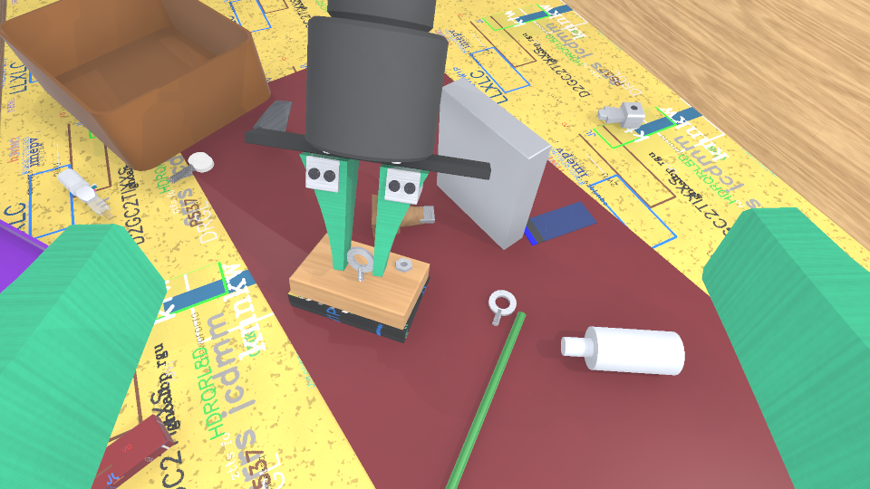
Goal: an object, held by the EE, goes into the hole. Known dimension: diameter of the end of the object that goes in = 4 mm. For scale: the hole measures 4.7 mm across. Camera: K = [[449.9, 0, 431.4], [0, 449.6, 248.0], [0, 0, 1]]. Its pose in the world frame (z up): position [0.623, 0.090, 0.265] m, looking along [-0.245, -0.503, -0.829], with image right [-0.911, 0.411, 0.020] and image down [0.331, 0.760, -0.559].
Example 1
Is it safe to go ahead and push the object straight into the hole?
Not yet. Move the object 26.2 mm right and 15.0 mm farther from the camera. Then slide it straight in.

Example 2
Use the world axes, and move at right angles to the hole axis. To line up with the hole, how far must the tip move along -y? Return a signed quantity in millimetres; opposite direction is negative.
3.4

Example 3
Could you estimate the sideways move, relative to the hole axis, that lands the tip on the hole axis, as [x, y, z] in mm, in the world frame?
[-29.4, -3.4, -6.0]

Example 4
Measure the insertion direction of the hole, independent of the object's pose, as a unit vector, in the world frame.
[0.18, 0.19, -0.97]

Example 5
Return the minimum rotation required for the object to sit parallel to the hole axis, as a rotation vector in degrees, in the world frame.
[0, 0, 0]

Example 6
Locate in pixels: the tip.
(361, 279)

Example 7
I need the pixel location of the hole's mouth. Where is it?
(403, 263)

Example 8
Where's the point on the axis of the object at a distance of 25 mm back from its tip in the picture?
(361, 248)

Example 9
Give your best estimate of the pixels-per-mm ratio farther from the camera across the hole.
1.1

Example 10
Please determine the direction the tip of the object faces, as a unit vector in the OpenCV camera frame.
[-0.10, 0.74, 0.66]

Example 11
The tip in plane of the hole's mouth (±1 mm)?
yes

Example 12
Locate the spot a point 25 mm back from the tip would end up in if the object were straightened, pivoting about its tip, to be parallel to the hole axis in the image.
(361, 248)

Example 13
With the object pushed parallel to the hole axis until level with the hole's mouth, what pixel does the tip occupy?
(361, 279)

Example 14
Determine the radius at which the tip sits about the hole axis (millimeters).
30.2 mm
